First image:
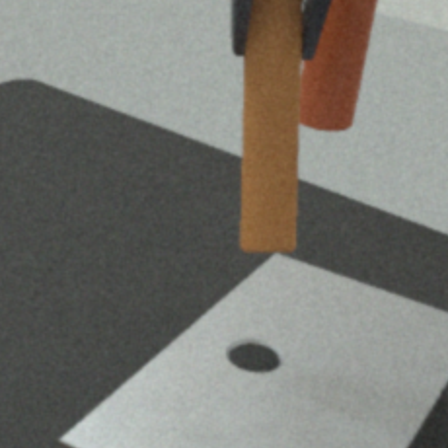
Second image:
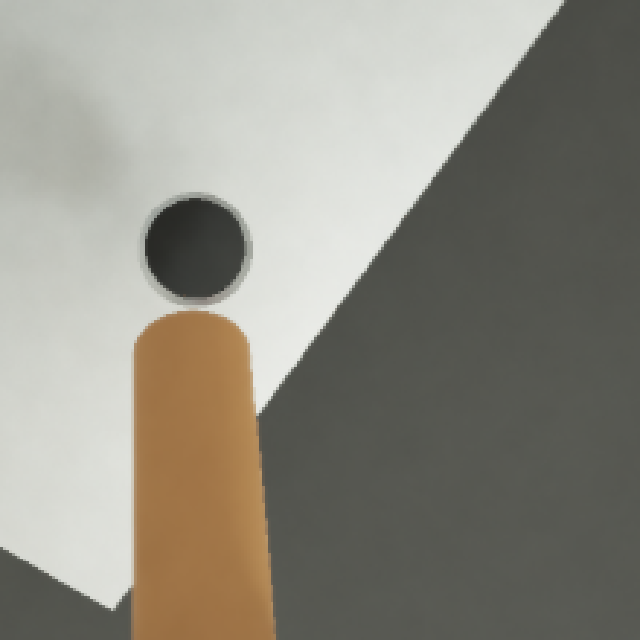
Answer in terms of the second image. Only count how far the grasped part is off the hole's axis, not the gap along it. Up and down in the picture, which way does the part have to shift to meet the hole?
Up
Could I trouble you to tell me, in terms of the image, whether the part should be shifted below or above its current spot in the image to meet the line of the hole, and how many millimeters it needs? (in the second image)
Above, 7 mm
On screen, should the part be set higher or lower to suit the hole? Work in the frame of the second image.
higher
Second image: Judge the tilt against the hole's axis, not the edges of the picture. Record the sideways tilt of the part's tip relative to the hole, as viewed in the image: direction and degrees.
Left, 2°
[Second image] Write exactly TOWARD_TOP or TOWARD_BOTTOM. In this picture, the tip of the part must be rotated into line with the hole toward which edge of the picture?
TOWARD_BOTTOM
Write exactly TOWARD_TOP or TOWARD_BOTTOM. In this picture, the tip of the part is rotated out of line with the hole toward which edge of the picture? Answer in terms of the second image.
TOWARD_TOP
